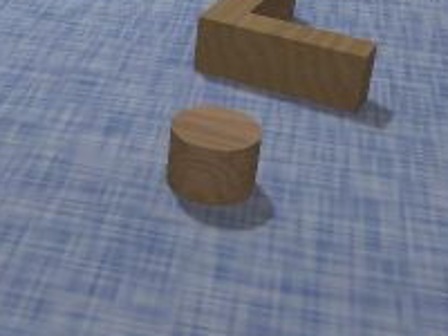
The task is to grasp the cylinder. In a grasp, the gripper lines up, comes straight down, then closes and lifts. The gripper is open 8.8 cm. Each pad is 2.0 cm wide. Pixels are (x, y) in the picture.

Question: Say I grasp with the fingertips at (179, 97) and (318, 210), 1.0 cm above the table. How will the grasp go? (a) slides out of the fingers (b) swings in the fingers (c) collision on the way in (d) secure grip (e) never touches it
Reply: d
